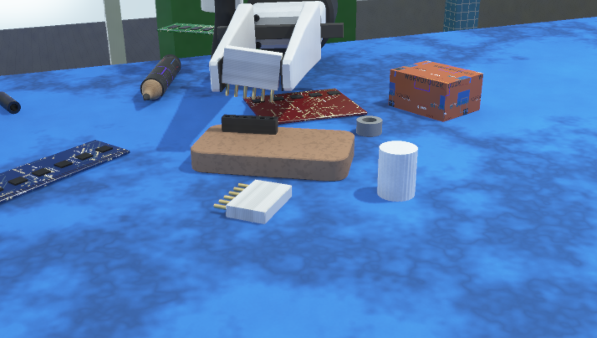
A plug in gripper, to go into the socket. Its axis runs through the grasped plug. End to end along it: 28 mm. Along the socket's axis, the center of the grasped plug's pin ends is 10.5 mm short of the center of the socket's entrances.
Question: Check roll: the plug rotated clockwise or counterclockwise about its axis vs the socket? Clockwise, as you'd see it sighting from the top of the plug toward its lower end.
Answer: Counterclockwise
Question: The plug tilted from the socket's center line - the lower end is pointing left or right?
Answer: Left
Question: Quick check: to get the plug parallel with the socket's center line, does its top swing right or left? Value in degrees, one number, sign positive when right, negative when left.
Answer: -7
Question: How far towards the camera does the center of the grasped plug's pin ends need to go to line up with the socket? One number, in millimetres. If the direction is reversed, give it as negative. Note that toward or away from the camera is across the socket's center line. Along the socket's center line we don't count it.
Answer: 2
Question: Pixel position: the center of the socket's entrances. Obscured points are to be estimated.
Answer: (249, 117)
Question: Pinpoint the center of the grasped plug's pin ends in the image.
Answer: (249, 98)
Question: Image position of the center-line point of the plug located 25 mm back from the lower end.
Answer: (253, 54)
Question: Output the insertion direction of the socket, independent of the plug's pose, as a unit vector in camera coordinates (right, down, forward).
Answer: [0.02, 0.91, 0.41]
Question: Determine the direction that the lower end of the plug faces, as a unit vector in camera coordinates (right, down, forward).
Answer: [-0.10, 0.90, 0.42]
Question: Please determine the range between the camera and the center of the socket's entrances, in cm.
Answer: 37.7 cm
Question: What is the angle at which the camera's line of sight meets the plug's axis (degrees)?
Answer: 72°
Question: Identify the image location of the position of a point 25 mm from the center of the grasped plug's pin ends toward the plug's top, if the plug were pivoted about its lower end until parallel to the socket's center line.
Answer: (247, 54)
